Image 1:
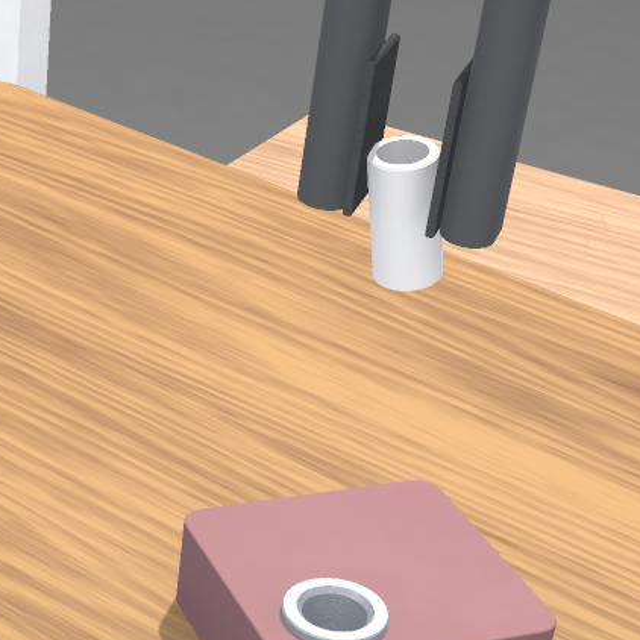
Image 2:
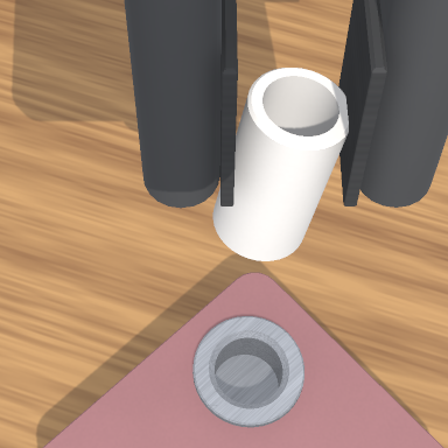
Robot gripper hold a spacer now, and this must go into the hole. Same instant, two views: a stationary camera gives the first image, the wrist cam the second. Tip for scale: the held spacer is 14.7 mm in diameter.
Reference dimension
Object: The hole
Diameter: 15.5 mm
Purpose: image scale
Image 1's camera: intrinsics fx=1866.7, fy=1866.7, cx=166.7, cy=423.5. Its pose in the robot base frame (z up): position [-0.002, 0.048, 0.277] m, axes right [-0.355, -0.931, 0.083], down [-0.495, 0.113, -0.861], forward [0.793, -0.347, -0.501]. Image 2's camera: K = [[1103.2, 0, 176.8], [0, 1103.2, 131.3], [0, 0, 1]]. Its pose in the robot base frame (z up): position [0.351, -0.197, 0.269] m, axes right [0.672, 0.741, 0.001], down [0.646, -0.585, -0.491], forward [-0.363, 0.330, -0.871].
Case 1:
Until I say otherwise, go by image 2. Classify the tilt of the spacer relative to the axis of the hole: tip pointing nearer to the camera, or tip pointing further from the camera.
Nearer

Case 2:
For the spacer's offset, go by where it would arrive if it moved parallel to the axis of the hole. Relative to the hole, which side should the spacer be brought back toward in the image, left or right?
Right

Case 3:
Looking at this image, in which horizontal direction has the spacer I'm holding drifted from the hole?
To the left.

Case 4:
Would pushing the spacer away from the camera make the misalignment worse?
No

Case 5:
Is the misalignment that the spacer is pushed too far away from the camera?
No

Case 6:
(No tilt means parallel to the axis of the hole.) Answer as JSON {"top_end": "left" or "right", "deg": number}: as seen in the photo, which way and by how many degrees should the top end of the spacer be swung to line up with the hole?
{"top_end": "left", "deg": 6.3}

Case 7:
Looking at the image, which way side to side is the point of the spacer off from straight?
Left

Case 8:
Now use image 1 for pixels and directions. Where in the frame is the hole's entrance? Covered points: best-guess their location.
(335, 608)

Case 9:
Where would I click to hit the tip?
(407, 272)

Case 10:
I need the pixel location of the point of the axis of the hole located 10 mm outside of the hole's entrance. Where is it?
(341, 572)

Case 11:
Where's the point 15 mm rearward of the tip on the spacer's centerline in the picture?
(405, 209)

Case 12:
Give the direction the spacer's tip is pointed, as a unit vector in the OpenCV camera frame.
[0.11, 0.81, 0.58]

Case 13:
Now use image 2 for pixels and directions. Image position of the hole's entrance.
(249, 368)

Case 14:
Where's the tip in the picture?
(259, 220)

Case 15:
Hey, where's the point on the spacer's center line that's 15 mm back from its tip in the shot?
(279, 163)

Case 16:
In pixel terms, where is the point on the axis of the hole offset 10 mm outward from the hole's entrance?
(251, 354)

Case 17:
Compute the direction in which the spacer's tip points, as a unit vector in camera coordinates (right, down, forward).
[-0.14, 0.62, 0.77]

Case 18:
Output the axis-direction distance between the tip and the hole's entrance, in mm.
86 mm

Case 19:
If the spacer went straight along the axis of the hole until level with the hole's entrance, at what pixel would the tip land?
(234, 382)

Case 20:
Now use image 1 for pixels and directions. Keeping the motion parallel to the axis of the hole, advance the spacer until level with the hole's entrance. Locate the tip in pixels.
(353, 605)
